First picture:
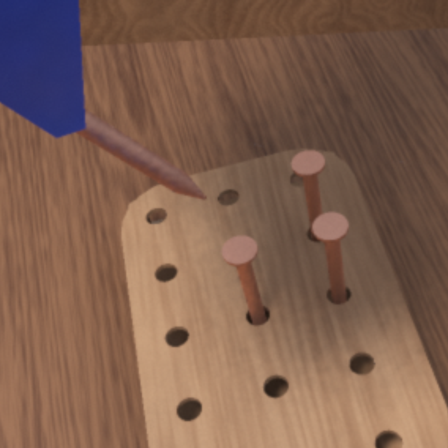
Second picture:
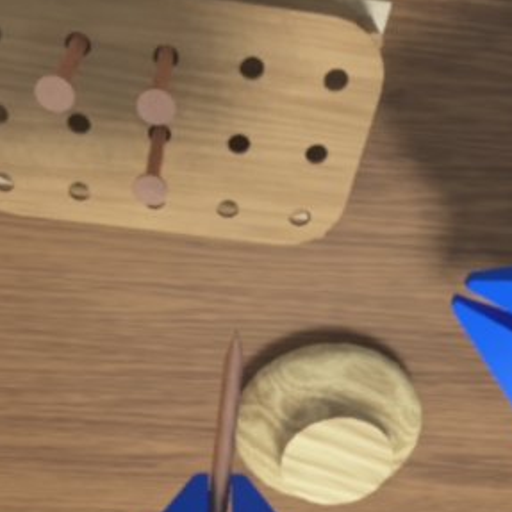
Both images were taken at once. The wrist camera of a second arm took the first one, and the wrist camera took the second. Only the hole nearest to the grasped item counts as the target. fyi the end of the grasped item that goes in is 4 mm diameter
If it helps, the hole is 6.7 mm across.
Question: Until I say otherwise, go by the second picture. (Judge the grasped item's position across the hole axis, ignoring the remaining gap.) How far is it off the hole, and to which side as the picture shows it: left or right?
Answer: 1 mm to the left
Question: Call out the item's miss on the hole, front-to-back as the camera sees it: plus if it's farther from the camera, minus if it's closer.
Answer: +3 mm
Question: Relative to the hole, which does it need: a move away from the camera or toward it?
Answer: toward
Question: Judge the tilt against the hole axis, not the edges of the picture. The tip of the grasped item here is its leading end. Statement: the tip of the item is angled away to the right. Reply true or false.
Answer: true
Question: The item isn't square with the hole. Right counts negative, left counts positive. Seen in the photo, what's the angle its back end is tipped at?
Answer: 7.0°
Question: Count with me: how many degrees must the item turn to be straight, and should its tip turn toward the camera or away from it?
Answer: 33.0 degrees, away from the camera.
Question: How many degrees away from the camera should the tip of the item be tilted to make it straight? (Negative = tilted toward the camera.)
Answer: 33.0°
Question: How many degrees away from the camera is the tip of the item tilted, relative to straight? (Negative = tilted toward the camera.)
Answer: -33.0°
